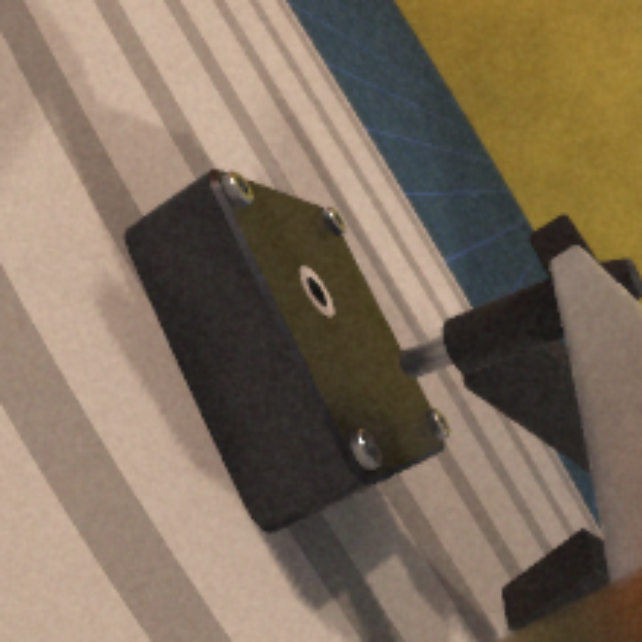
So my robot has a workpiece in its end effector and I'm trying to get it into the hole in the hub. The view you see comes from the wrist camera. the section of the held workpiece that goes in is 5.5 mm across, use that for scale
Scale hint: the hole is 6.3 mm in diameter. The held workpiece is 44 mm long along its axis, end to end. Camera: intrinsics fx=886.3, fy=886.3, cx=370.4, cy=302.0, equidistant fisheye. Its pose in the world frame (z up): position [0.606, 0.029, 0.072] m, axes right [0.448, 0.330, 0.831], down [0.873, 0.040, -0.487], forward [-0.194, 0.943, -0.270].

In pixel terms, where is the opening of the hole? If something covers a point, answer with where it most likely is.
[316, 291]
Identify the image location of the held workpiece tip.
[405, 365]
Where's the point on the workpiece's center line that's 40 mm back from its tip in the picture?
[611, 286]
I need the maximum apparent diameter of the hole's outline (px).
34 px
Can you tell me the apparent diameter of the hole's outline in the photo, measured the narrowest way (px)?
11 px
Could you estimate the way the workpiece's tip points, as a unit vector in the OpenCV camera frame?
[-0.80, 0.34, 0.49]
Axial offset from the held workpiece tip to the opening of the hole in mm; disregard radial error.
8.2 mm
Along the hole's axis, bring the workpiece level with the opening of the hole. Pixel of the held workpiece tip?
[367, 386]
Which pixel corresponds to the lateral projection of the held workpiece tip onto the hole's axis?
[354, 269]
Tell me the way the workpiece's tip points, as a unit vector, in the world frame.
[-0.16, 0.21, -0.97]
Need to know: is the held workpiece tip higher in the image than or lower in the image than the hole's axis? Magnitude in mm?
lower, 19.6 mm
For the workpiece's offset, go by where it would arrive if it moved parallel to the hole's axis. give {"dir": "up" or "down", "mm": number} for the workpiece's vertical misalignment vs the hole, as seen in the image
{"dir": "down", "mm": 19.6}
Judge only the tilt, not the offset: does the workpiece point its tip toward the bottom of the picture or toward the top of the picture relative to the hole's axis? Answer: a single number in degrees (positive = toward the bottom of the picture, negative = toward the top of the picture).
-6.6
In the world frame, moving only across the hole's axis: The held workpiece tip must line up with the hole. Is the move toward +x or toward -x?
-x
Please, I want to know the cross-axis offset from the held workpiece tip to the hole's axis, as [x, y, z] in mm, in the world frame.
[-19.7, -1.3, 0.0]
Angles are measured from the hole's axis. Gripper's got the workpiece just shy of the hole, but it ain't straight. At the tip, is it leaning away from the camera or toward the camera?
Away
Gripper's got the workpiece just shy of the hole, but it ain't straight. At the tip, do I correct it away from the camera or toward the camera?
Toward
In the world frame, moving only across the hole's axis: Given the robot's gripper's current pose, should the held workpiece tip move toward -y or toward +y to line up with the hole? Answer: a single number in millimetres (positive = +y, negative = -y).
-1.3
